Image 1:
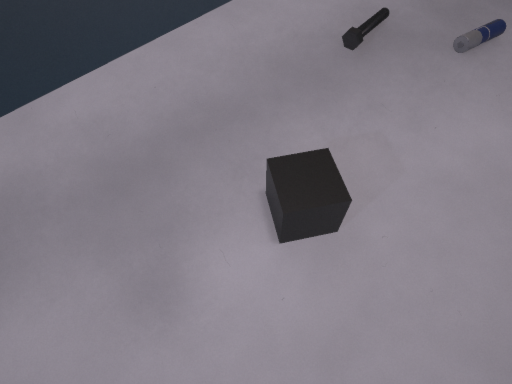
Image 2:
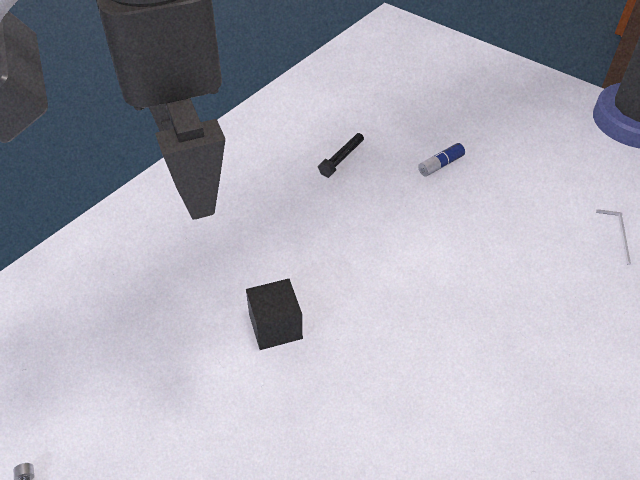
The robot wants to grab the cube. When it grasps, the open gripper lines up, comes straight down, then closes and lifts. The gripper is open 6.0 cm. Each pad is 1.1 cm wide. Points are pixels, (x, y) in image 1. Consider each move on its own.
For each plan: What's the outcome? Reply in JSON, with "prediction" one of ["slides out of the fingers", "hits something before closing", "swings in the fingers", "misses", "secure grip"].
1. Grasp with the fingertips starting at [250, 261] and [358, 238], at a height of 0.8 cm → {"prediction": "slides out of the fingers"}
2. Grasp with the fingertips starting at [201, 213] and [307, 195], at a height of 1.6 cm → {"prediction": "hits something before closing"}
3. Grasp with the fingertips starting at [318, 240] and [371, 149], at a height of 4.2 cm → {"prediction": "misses"}
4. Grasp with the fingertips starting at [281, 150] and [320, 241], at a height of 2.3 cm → {"prediction": "secure grip"}
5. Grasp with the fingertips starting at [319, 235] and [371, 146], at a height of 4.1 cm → {"prediction": "misses"}
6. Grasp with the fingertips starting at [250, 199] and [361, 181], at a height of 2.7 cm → {"prediction": "secure grip"}
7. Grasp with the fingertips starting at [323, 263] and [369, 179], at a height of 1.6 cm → {"prediction": "slides out of the fingers"}
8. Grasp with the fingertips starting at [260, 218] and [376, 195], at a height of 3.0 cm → {"prediction": "secure grip"}
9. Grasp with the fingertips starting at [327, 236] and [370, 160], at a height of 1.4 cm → {"prediction": "slides out of the fingers"}
